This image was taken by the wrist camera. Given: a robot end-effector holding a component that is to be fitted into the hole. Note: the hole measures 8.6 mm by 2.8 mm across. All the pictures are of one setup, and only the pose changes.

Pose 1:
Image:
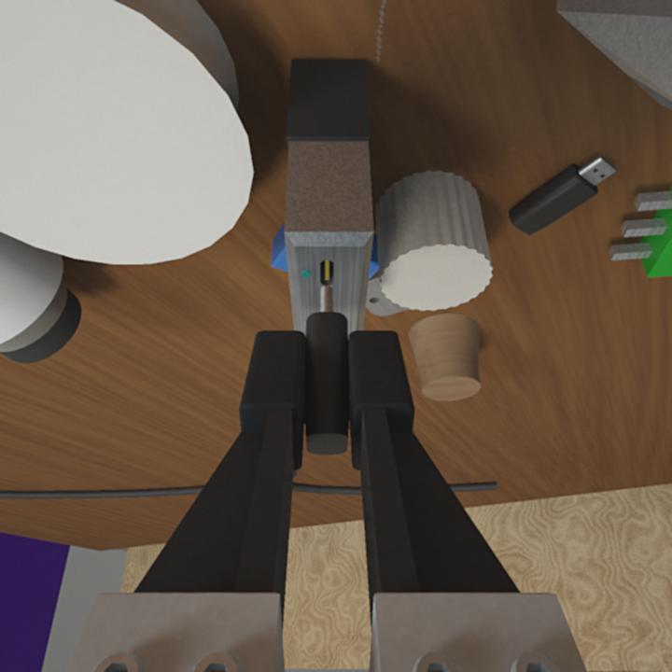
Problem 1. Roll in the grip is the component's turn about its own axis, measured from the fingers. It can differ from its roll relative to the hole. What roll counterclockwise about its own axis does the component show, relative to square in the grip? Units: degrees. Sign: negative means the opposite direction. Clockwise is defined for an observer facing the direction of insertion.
0
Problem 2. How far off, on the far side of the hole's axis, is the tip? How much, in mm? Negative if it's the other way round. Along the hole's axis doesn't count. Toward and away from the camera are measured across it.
0.0
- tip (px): (326, 297)
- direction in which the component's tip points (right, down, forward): [0.00, -0.86, 0.52]

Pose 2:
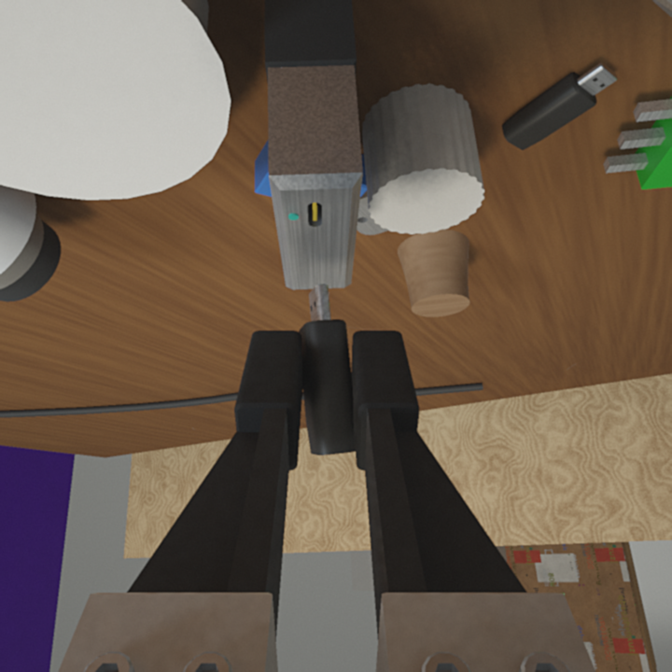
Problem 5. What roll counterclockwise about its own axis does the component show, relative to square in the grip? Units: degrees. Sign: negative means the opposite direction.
-13
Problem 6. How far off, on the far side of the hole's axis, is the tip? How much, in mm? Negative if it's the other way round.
1.6
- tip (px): (318, 288)
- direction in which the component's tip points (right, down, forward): [-0.09, -0.98, 0.15]

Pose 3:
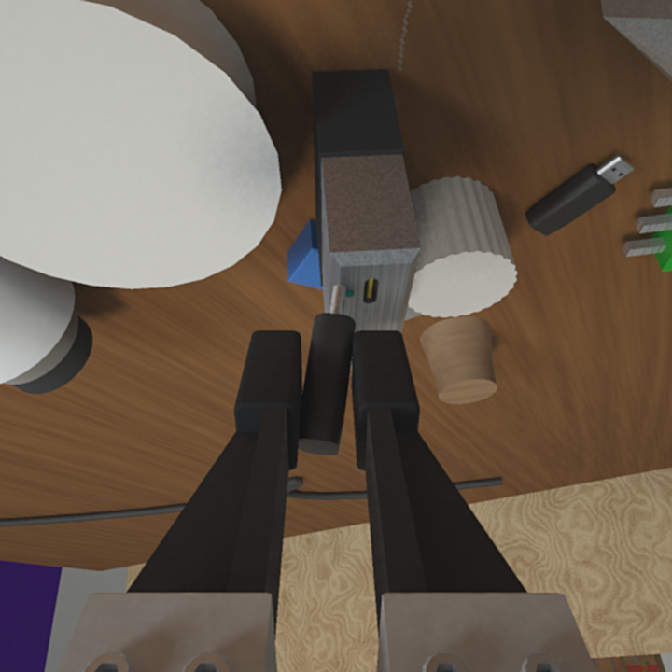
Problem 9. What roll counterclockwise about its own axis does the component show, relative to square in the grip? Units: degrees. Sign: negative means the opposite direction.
0
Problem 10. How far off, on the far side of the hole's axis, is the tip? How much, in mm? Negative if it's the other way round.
-1.7
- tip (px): (339, 294)
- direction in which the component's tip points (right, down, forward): [0.13, -0.90, 0.42]

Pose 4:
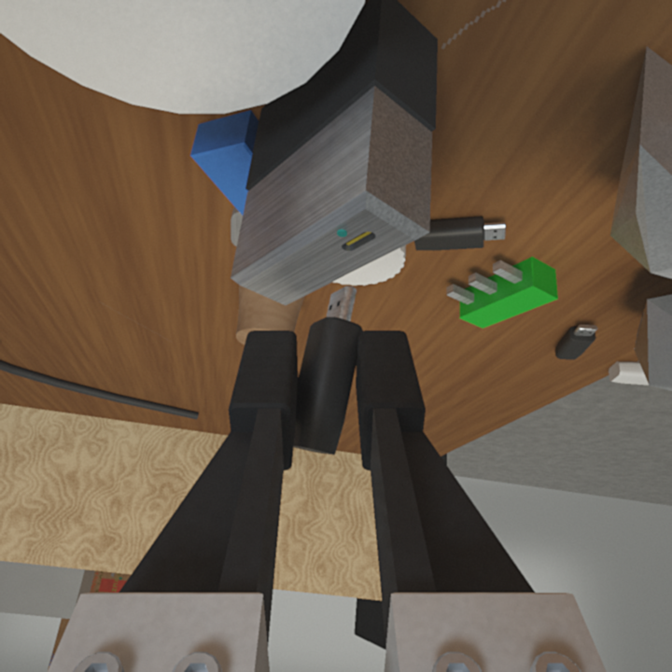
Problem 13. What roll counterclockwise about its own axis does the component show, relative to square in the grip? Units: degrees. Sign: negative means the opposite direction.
-24
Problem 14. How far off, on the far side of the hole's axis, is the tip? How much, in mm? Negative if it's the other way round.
2.4
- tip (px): (343, 291)
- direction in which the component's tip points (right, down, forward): [0.21, -0.94, 0.26]

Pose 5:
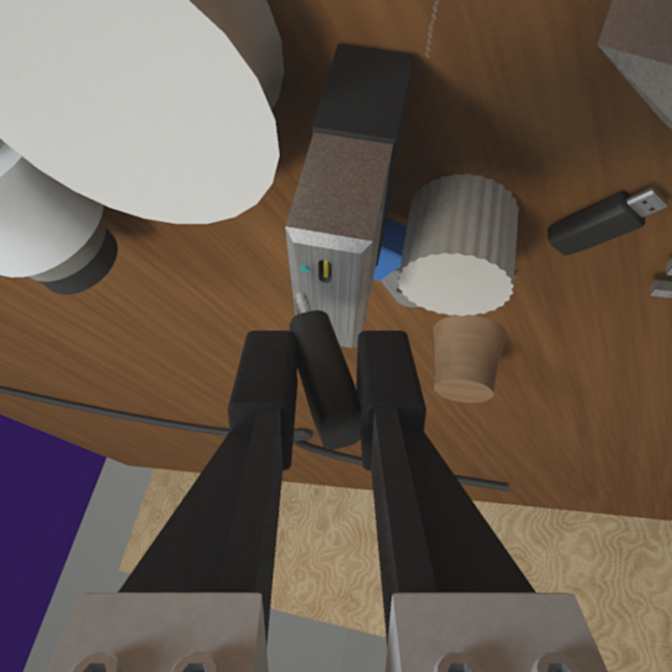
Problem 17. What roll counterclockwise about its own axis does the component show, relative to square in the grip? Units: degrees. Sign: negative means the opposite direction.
1
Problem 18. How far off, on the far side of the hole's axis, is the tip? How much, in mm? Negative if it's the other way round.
2.1
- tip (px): (301, 306)
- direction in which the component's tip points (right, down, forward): [-0.26, -0.71, 0.66]

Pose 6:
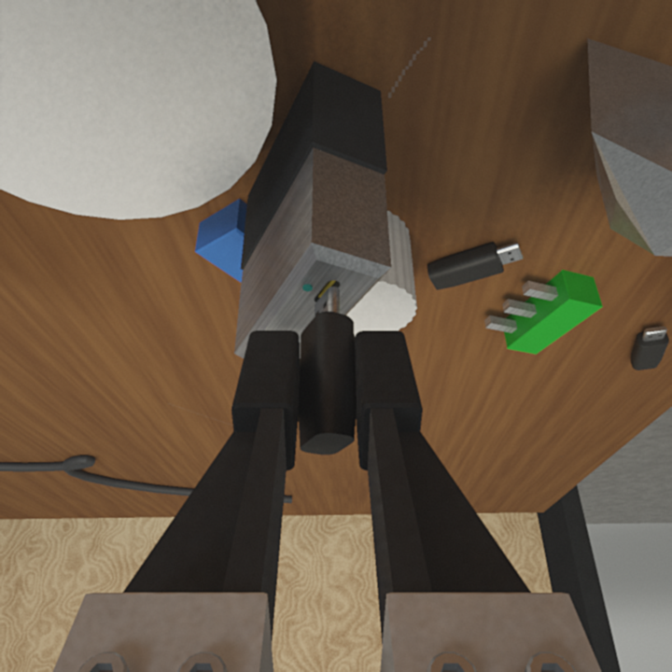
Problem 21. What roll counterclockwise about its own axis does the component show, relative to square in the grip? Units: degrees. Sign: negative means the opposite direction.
-26
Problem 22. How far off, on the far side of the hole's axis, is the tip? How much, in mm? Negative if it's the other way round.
-0.1
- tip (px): (326, 297)
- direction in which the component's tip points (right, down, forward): [0.00, -0.85, 0.52]

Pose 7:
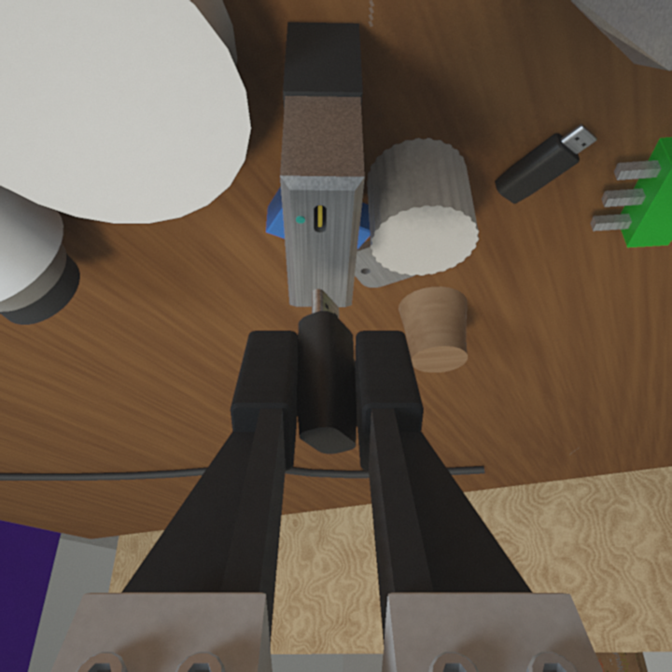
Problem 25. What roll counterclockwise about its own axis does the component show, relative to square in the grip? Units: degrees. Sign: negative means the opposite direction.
30
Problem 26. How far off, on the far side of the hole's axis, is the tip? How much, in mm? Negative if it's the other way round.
2.0
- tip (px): (325, 299)
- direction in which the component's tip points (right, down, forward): [-0.01, -0.81, 0.58]

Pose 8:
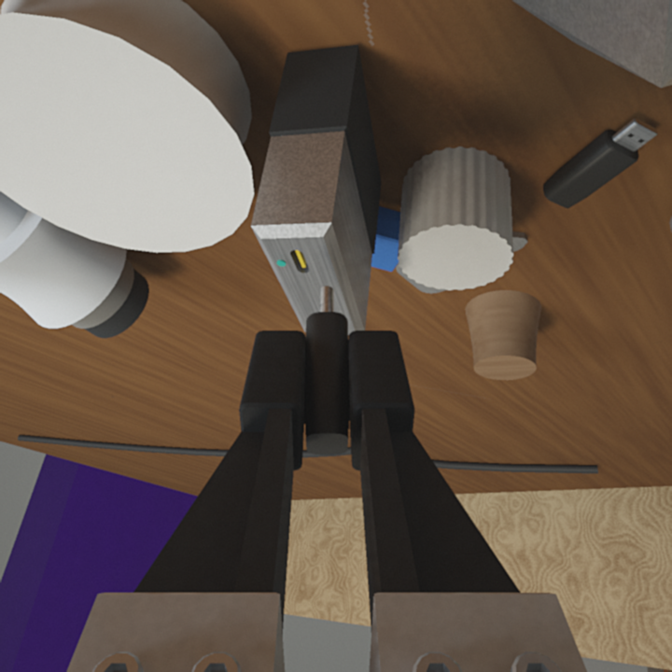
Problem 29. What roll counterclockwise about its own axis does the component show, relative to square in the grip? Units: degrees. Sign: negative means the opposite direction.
0
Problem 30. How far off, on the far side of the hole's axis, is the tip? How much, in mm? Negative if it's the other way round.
-5.7
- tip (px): (326, 297)
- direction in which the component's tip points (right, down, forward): [0.00, -0.86, 0.52]
